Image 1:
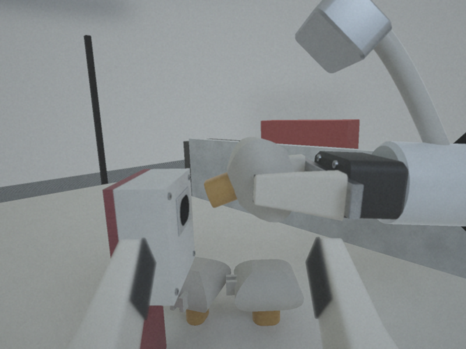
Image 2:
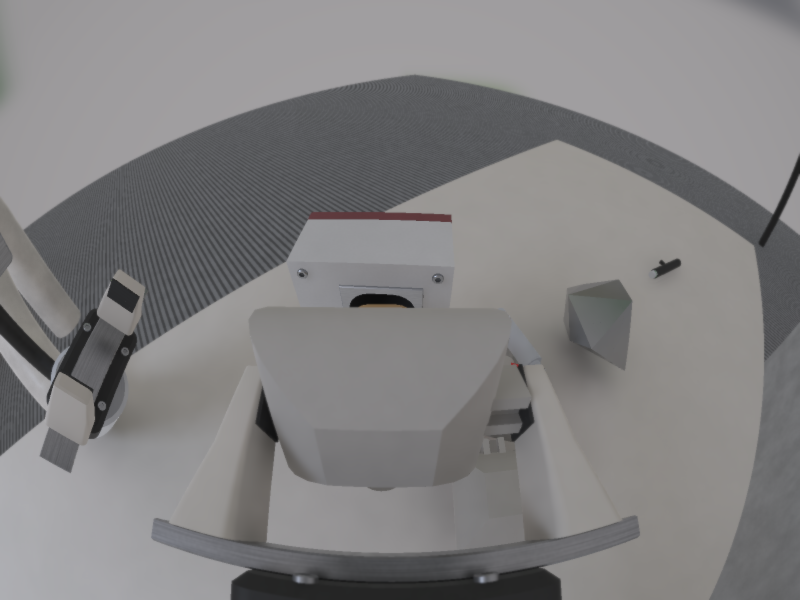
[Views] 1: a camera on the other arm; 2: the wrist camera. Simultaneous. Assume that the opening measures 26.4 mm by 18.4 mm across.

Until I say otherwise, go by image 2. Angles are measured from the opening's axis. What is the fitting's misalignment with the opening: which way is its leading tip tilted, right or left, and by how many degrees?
Left, 3 degrees

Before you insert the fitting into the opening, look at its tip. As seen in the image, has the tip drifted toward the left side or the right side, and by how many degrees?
The left side, 3 degrees

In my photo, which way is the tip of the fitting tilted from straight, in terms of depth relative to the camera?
Away from the camera

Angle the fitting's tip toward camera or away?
toward

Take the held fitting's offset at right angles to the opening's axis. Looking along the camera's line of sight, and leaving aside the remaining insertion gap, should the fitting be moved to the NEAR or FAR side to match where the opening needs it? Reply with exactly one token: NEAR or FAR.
FAR

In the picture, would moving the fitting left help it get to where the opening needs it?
Yes

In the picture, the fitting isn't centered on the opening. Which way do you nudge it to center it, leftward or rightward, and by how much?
Leftward, 1.0 mm
